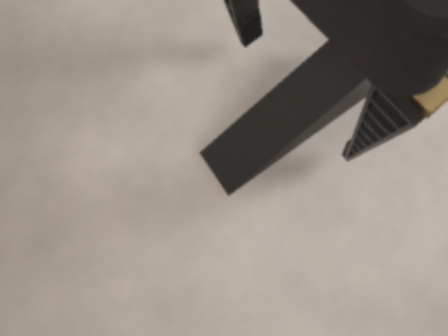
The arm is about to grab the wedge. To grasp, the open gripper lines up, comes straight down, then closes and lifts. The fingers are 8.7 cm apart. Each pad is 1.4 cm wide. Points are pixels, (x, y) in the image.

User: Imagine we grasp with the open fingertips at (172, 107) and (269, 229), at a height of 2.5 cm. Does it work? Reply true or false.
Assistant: false
